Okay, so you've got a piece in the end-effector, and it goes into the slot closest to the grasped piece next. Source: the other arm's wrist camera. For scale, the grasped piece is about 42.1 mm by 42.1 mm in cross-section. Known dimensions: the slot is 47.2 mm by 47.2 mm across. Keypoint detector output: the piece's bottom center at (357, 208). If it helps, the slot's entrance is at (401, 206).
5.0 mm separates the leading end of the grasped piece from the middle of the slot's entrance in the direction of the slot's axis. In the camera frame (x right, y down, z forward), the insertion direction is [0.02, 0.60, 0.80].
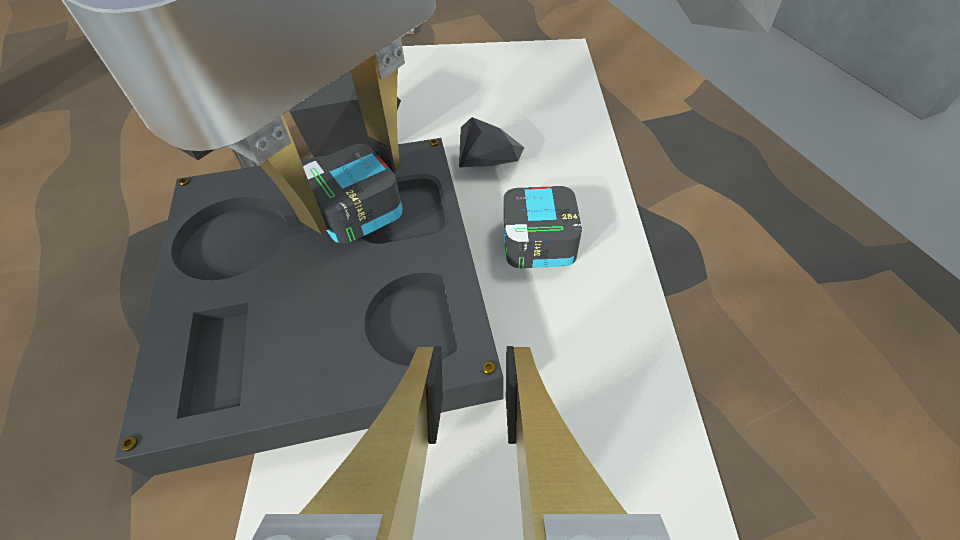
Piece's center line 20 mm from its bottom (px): (348, 181)
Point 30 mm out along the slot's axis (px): (392, 166)
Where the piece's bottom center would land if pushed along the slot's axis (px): (359, 214)
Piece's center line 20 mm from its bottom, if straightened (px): (348, 181)

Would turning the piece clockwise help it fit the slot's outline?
Yes.

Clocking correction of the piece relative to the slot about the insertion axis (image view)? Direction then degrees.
CW 22 deg

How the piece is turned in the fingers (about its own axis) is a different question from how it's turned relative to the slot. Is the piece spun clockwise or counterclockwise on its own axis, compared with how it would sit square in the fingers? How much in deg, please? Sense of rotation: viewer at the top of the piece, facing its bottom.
Clockwise, 20°

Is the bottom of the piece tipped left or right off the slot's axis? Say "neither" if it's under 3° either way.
neither

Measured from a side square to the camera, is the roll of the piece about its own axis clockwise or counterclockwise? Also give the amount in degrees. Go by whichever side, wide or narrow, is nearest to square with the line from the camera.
Counterclockwise, 14°
